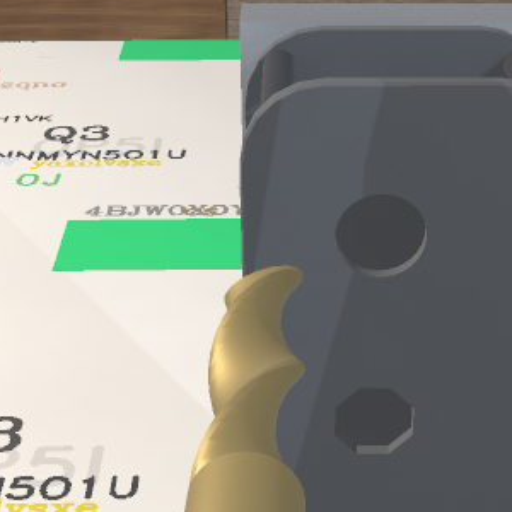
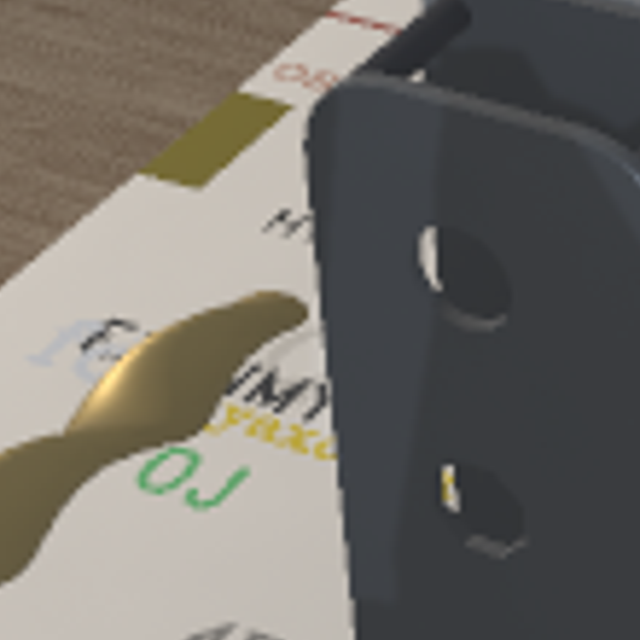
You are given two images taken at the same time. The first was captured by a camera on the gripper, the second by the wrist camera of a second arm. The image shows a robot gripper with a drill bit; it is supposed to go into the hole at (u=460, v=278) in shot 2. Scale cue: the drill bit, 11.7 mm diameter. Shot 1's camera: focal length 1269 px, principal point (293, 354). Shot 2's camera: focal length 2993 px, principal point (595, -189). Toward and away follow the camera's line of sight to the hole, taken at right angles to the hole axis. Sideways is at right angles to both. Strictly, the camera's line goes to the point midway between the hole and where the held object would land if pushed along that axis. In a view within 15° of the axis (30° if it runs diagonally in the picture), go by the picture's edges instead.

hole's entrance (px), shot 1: (380, 236)
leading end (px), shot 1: (263, 287)
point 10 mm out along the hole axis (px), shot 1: (385, 267)
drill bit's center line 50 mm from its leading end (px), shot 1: (248, 473)
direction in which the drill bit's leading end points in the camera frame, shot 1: [0.01, -0.43, 0.90]
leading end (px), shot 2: (269, 312)
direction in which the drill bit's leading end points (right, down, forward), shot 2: [0.50, -0.31, 0.80]
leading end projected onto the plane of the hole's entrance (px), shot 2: (336, 250)
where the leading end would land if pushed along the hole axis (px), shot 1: (265, 244)
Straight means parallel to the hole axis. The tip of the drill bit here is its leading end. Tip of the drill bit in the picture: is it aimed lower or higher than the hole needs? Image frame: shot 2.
lower
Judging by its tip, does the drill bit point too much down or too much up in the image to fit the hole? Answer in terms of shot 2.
down
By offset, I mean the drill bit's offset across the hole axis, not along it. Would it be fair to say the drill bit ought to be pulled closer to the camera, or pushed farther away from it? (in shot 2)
pulled
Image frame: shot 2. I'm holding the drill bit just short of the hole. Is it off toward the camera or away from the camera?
It's off away from the camera.
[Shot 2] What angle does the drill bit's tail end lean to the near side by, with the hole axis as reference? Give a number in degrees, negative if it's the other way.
3.9
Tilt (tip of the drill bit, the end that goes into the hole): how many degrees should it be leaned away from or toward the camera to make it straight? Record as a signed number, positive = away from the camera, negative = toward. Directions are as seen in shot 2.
-3.9°
